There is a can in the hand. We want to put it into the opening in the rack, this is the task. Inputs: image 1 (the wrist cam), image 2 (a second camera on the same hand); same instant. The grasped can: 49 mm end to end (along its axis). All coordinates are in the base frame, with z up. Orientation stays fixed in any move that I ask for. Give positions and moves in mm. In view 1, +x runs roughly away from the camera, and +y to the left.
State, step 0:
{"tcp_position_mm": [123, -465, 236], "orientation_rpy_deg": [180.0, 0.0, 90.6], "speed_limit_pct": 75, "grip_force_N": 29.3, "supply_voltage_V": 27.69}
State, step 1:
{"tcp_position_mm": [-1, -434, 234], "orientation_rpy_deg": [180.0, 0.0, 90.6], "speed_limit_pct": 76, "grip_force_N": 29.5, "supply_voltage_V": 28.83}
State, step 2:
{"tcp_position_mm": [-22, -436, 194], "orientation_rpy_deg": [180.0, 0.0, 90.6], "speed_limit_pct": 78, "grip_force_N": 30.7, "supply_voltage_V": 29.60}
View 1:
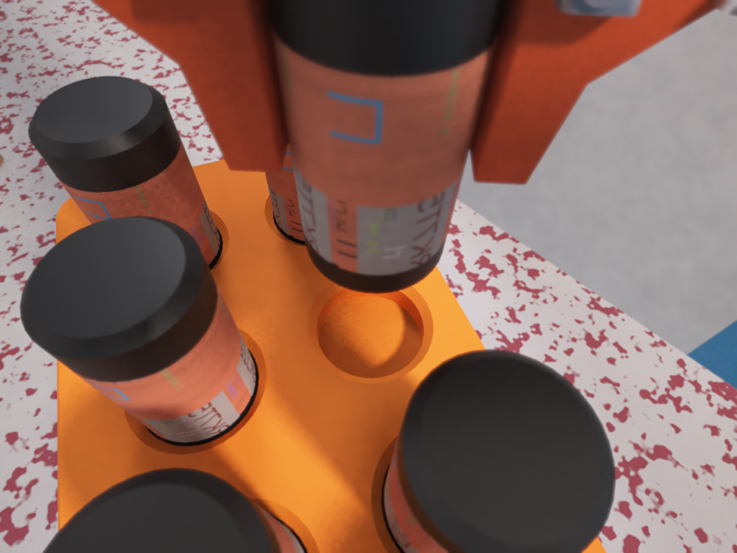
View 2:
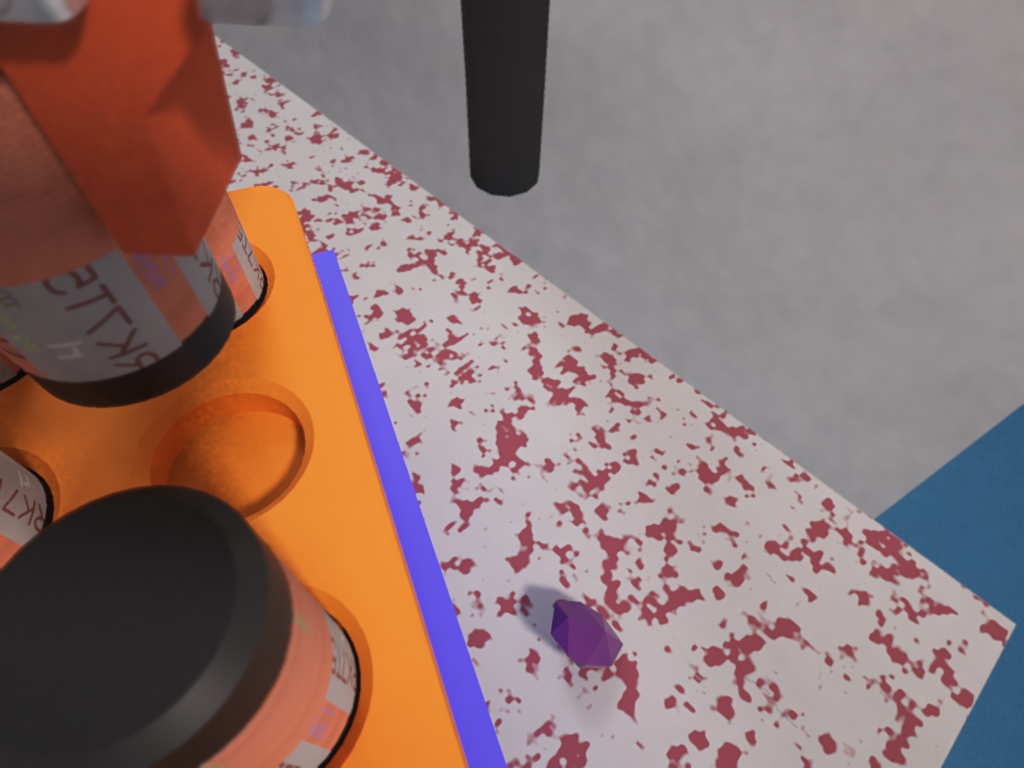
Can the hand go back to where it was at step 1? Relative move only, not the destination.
[21, 2, 40]

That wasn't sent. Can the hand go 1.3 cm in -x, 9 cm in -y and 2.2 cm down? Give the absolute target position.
[-35, -526, 172]

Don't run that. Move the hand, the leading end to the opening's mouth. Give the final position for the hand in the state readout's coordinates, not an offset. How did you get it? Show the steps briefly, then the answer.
Now at [-22, -436, 194]
Move by [0, 0, -29]
x: -22 + 0 = -22
y: -436 + 0 = -436
z: 194 - 29 = 165
Final answer: [-22, -436, 165]
